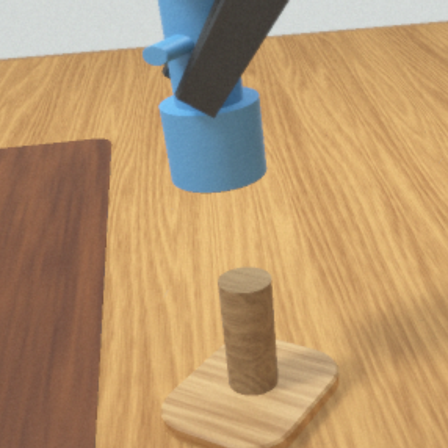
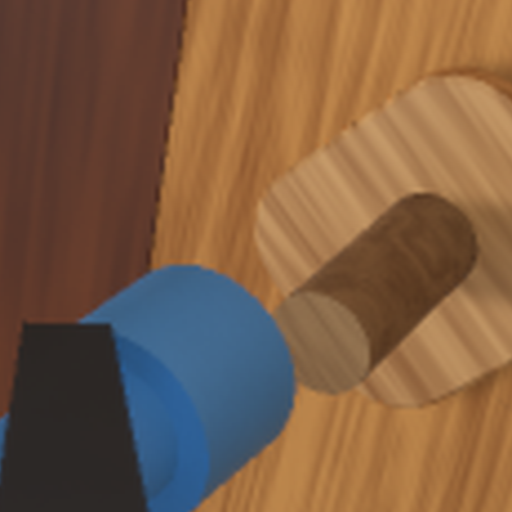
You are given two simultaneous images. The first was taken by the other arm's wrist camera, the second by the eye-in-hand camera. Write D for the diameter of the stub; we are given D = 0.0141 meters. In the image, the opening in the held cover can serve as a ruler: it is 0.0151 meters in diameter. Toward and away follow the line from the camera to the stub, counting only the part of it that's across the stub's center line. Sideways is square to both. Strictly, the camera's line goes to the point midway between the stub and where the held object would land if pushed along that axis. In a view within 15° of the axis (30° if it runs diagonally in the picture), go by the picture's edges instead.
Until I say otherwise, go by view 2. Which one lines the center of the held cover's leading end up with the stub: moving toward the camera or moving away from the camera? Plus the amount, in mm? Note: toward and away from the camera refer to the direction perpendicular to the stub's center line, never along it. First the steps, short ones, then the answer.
View 2: leading end at (205, 360), stub at (319, 344)
View 1: leading end at (219, 174), stub at (244, 279)
Let g be the gap along the axis, d the offset away from view 2's camera, and s the offset downward in view 2
s ≈ -7.6 mm
In view 2 it looks 10.7 mm out along the axis: 0.63 g + 0.78 d + 0.02 s = 10.7
In view 1 it looks 26.6 mm out along the axis: 0.88 g - 0.43 d - 0.21 s = 26.6
Solving: g = 25.2 mm, d = -6.5 mm
Answer: 6.5 mm away
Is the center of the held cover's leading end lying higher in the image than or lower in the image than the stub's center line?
Higher
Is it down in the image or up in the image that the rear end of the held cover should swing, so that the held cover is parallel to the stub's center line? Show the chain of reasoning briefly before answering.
Leading end at (205, 360)
10 mm back along its center line: (158, 397)
If it were straight, that would be at (160, 400)
The difference has a component of 3.6 px up in the image
At about 9.01 px/mm, that's 3.6 / 9.01 = 0.4 mm
Its rear end leans asin(0.4 / 10) = 2° that way, so its leading end points down in the image
Answer: Down
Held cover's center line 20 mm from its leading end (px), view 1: (208, 93)
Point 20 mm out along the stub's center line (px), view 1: (238, 208)
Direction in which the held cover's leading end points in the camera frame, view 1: [0.09, 0.82, 0.57]
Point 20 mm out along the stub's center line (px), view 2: (240, 417)
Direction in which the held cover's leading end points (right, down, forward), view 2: [0.59, -0.42, 0.69]
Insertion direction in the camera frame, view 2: [0.56, -0.45, 0.69]
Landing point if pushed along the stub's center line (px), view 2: (309, 270)
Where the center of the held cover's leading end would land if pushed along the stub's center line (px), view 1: (228, 264)
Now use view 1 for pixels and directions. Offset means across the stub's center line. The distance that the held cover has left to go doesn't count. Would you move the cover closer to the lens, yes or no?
Yes
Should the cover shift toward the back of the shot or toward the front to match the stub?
Toward the front
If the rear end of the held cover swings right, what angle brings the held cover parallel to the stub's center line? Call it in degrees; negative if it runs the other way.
2
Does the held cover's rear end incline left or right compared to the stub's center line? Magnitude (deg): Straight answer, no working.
2° left
